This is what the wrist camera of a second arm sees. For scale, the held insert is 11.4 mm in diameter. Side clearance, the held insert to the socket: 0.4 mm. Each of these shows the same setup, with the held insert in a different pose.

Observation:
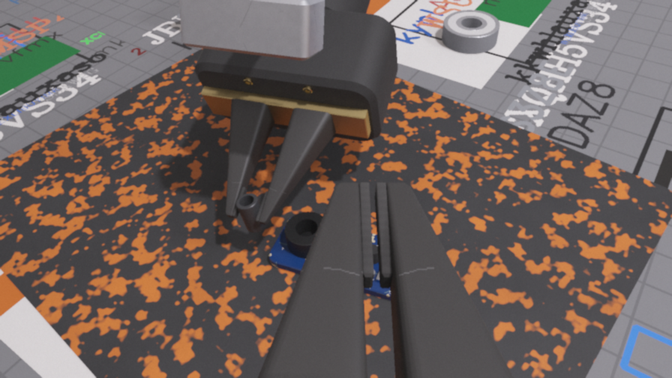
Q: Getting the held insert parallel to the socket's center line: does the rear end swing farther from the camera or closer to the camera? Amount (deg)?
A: 4 deg closer

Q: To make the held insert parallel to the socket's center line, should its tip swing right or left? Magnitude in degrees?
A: 7 deg left

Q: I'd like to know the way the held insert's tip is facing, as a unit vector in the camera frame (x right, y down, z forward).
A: [0.19, 0.72, 0.67]

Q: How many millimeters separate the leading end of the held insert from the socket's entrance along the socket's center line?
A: 6.5 mm

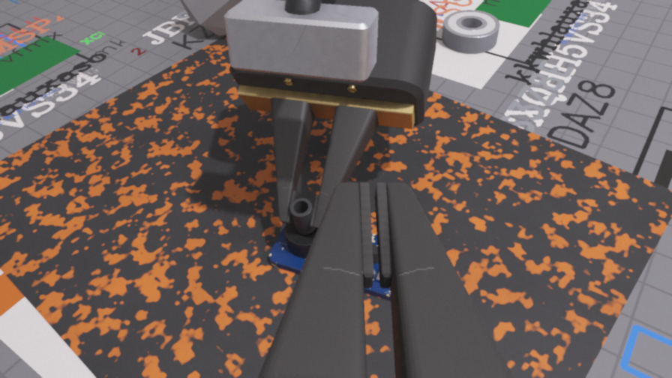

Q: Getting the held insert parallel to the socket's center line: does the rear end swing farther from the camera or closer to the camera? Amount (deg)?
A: 9 deg farther

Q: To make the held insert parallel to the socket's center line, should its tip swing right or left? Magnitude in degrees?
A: 4 deg left

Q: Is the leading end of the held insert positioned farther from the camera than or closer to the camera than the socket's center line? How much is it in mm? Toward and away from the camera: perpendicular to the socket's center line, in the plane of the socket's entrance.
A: 0.1 mm closer

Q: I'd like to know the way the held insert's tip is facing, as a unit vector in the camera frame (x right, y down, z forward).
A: [0.09, 0.57, 0.82]

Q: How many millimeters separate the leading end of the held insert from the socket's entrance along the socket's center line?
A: 2.3 mm

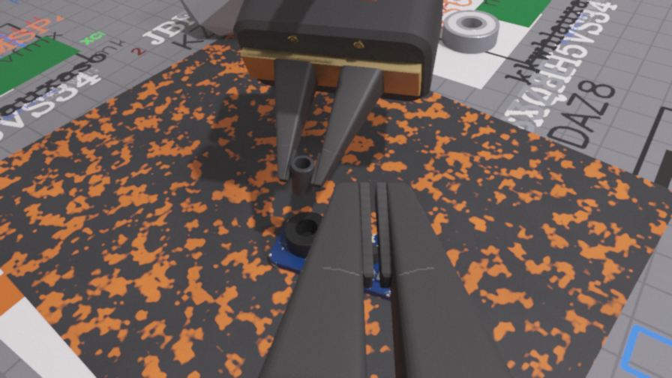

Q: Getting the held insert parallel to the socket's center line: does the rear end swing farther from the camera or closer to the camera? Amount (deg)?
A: 2 deg farther

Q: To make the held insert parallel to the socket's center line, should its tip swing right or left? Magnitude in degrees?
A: 5 deg right

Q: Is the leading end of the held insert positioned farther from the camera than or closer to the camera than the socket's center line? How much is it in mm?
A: 2.2 mm farther

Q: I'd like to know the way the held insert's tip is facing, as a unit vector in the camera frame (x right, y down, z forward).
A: [-0.04, 0.67, 0.74]

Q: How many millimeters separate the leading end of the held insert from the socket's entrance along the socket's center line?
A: 28.0 mm

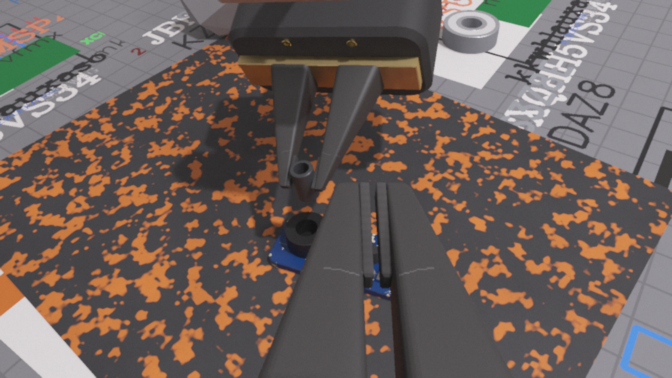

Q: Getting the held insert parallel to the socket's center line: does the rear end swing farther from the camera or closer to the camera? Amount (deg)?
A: 1 deg farther

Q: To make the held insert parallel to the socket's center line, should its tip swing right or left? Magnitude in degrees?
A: 7 deg left

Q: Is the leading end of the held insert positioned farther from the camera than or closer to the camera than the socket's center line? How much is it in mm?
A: 1.9 mm closer

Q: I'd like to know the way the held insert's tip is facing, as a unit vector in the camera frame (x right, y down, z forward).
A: [0.16, 0.67, 0.73]

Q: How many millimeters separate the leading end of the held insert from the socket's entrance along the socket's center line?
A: 28.2 mm

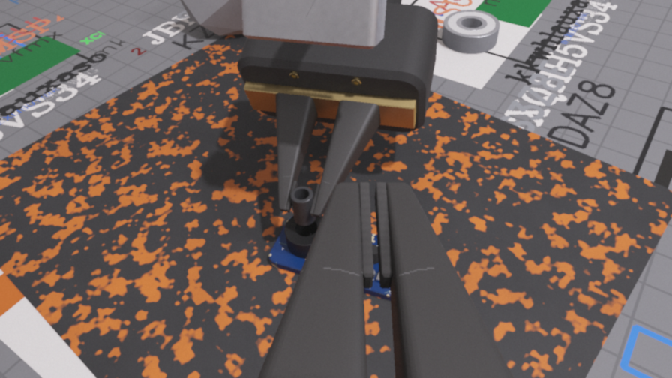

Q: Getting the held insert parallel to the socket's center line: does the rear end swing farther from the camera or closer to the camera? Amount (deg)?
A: 0 deg

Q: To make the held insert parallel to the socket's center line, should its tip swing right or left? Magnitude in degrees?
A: 0 deg

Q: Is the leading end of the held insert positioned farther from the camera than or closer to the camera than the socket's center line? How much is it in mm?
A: 0.0 mm

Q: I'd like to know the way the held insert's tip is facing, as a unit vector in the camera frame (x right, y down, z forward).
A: [0.05, 0.70, 0.72]

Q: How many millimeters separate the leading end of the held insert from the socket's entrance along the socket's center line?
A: 8.2 mm

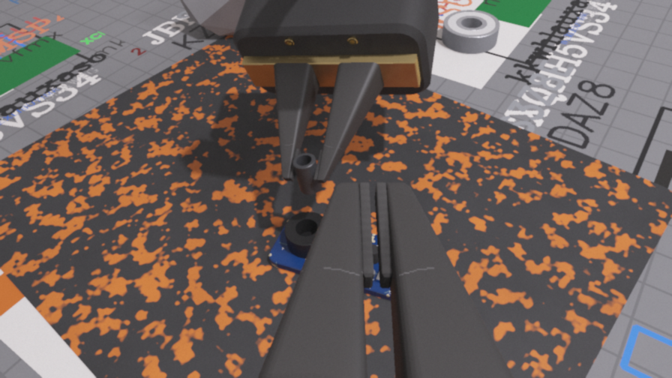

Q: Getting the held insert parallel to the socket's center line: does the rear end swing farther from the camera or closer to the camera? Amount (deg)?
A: 3 deg closer

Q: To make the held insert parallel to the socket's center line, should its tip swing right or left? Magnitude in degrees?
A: 6 deg left

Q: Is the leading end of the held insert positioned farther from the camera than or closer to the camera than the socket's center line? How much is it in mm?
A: 3.5 mm farther

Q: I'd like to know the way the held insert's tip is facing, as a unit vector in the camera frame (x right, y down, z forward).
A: [0.16, 0.71, 0.68]

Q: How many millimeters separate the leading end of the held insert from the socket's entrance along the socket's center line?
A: 27.1 mm

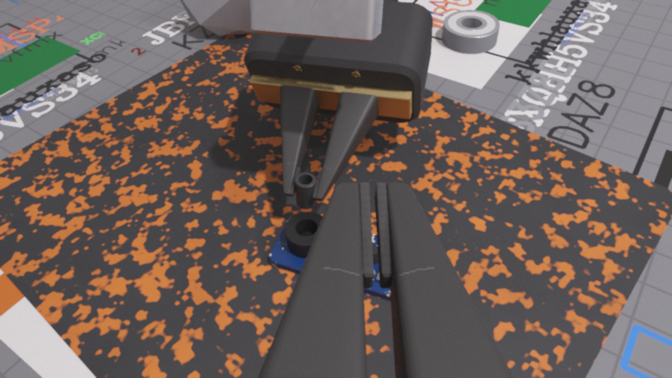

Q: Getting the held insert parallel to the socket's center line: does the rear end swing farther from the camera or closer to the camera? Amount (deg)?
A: 1 deg farther

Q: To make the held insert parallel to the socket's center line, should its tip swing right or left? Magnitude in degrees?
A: 4 deg right

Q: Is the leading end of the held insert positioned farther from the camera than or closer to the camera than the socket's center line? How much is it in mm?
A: 18.5 mm farther

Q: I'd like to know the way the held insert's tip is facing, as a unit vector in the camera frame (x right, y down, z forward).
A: [-0.02, 0.69, 0.73]

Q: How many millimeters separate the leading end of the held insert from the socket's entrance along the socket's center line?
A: 0.6 mm

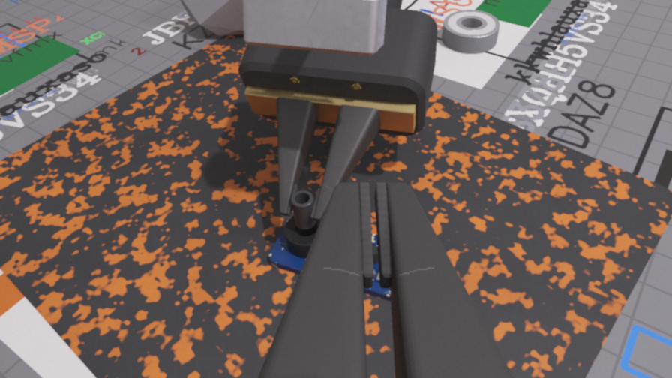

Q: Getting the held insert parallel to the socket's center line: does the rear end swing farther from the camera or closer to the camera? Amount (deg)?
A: 0 deg

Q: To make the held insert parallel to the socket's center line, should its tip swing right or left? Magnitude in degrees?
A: 0 deg

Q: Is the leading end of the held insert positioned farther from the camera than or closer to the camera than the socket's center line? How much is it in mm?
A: 0.1 mm farther

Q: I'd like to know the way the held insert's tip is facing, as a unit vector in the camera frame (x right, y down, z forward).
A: [0.05, 0.70, 0.72]

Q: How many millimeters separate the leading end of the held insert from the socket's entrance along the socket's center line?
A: 5.1 mm
